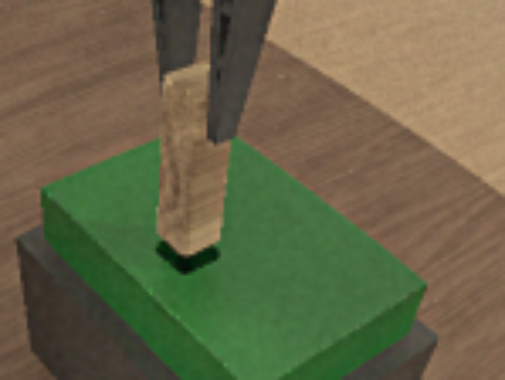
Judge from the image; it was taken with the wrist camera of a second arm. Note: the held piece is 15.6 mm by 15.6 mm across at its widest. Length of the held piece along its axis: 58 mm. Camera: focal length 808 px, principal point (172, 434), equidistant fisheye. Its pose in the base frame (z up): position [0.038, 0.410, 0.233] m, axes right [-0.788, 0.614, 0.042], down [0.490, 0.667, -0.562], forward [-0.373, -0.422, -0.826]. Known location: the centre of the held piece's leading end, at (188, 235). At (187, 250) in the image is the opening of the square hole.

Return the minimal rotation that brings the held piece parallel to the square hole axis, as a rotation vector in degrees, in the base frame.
[0, 0, 0]

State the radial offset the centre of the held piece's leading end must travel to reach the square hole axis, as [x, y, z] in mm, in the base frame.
[0.0, 0.0, 0.0]

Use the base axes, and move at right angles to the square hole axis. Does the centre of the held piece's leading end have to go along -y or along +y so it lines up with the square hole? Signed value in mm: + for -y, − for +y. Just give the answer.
0.0

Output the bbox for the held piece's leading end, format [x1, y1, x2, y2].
[154, 213, 223, 258]

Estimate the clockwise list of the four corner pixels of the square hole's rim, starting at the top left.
(152, 246), (191, 227), (222, 255), (183, 275)

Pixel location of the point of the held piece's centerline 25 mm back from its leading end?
(193, 173)

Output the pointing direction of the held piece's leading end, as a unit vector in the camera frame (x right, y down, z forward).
[-0.04, 0.56, 0.83]

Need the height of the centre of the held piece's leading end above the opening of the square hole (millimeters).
6.8

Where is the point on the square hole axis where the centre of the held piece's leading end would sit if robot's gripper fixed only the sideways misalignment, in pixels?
(188, 235)

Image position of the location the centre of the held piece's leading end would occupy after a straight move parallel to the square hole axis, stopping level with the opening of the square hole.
(187, 250)
